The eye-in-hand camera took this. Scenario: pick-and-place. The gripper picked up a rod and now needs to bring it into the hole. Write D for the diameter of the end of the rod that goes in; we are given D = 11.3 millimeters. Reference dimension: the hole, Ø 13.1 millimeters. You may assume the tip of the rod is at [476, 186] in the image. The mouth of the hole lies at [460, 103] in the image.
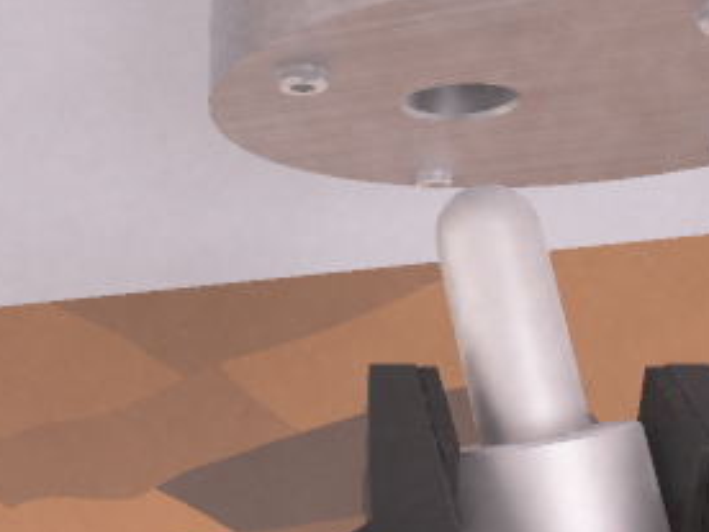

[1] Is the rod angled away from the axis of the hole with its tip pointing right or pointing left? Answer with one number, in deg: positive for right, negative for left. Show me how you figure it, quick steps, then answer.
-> Tip at [476, 186]
30 mm back along its center line: [543, 470]
If it were straight, that would be at [491, 474]
The difference has a component of 52.4 px right
At about 10.15 px/mm, that's 52.4 / 10.15 = 5.2 mm
Its rear end leans asin(5.2 / 30) = 10° that way, so its tip points left
So: -10
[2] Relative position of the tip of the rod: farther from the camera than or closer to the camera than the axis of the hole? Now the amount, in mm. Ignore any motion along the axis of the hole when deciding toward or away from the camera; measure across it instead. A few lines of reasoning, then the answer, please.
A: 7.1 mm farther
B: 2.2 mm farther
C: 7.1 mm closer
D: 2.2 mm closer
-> Tip at [476, 186], hole at [460, 103]
Gap along the axis ≈ 11.8 mm
Pushed straight in, it lands at [471, 83]
Its miss has a component of 19.0 px closer to the camera
Scale that way ≈ 2.69 px/mm
Offset = 19.0 / 2.69 = 7.1 mm
So: C
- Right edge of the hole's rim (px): [517, 100]
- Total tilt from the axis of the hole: 10 degrees
